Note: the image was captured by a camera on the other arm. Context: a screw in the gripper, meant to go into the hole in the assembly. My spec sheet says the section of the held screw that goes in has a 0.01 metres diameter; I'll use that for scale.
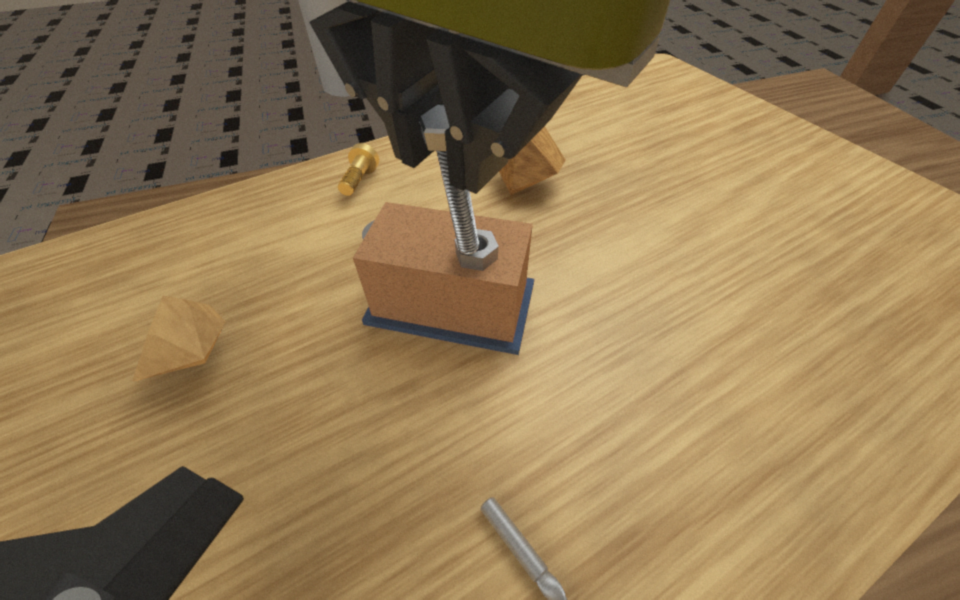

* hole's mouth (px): (476, 242)
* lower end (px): (468, 246)
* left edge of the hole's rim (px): (465, 243)
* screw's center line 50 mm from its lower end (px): (450, 157)
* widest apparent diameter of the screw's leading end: 20 px
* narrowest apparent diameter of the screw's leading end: 15 px
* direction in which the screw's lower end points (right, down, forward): [0.11, 0.57, 0.82]
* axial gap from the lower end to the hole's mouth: 0.26 cm
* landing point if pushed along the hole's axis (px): (468, 250)
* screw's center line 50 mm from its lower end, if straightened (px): (464, 151)
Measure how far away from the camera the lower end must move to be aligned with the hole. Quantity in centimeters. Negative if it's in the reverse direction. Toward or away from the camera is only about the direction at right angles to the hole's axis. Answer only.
0.53
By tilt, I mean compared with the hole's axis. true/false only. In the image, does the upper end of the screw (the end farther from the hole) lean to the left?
true
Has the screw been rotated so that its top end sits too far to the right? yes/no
no
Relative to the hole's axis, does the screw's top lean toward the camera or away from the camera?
toward
